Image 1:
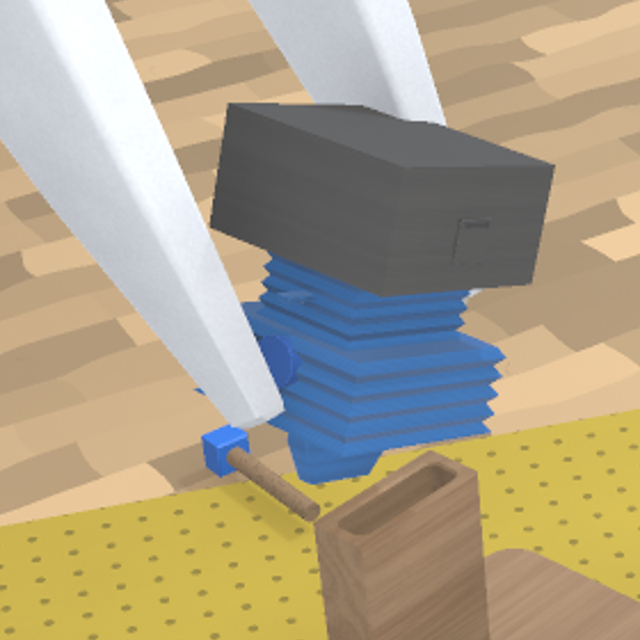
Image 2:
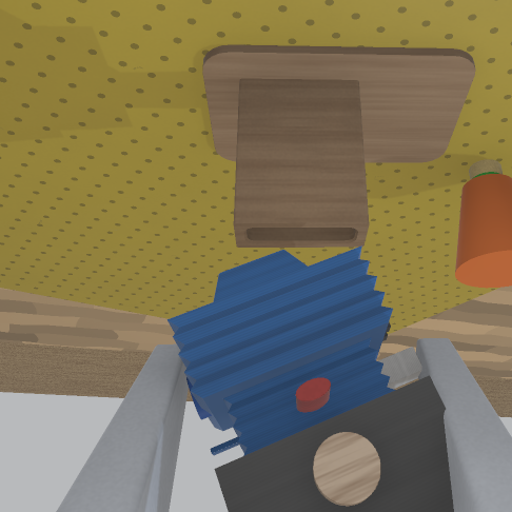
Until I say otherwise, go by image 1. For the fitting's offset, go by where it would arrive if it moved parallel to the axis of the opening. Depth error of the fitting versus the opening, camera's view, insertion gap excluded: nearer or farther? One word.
nearer

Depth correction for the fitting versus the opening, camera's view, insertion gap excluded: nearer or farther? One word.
farther

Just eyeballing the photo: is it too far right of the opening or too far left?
It's too far left.

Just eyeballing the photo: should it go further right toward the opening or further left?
It should go further right.

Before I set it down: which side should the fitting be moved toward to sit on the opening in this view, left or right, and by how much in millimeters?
Right, 11.2 millimeters

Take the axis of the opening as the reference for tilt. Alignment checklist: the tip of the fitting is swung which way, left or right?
left

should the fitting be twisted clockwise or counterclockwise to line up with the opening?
clockwise

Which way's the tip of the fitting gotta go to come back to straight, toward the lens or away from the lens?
Away

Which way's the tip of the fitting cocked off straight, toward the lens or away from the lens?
Toward

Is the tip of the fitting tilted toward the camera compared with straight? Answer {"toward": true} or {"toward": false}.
{"toward": true}
